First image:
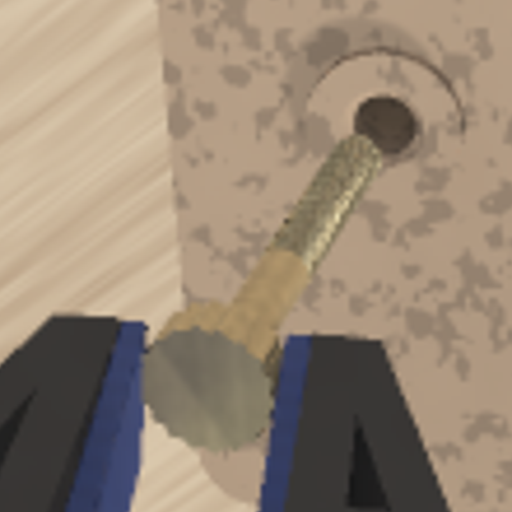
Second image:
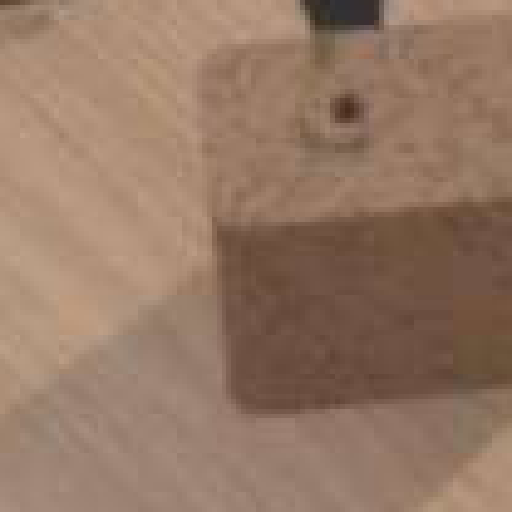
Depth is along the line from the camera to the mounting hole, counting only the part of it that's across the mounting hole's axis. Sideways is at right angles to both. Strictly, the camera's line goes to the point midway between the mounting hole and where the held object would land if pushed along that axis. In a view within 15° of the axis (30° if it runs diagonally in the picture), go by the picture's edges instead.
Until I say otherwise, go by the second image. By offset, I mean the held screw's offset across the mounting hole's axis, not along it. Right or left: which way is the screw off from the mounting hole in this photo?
It's off to the left.
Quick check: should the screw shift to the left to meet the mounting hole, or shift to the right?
It should shift to the right.
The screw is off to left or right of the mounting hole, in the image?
Left
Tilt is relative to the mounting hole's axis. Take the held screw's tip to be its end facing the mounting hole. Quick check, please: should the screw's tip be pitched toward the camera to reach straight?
Yes
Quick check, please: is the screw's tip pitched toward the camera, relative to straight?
No
